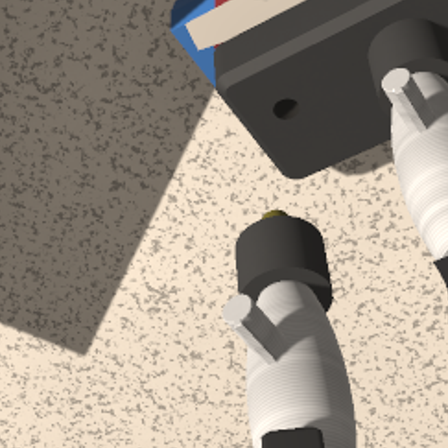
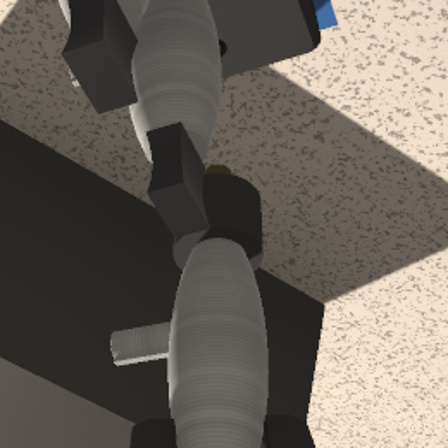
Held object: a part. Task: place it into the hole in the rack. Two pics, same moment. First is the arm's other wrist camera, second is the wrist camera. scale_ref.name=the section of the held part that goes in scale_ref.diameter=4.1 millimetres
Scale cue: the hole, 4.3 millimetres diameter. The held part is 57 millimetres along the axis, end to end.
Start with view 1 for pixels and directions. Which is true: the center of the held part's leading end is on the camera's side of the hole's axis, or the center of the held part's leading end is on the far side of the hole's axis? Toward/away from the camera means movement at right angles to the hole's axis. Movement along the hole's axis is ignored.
Camera's side
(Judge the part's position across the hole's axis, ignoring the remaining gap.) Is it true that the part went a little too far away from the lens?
No
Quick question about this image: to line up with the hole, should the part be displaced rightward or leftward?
It should be displaced rightward.
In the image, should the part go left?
No
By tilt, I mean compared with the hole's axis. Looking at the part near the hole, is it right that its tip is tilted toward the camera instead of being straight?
No
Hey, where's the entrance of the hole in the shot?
(286, 109)
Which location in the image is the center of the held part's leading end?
(275, 219)
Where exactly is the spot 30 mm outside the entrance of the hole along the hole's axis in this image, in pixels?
(307, 249)
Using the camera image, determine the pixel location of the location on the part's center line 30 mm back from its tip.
(298, 390)
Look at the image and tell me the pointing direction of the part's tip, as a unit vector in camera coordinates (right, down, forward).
[-0.04, -0.65, 0.76]
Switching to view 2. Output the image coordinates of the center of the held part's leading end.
(218, 173)
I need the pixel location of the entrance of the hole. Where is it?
(214, 48)
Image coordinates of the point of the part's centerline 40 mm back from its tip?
(217, 418)
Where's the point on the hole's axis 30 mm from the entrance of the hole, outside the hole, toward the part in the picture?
(226, 185)
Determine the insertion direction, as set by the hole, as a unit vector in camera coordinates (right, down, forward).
[0.00, -0.72, 0.69]
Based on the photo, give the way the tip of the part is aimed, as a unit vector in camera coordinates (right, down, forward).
[0.06, -0.71, 0.70]
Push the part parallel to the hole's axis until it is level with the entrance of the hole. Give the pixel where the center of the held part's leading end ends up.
(209, 66)
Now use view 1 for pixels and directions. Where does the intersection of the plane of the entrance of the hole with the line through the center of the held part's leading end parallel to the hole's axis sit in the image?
(262, 109)
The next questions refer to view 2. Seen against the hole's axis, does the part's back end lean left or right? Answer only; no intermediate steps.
Left
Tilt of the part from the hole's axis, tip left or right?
Right
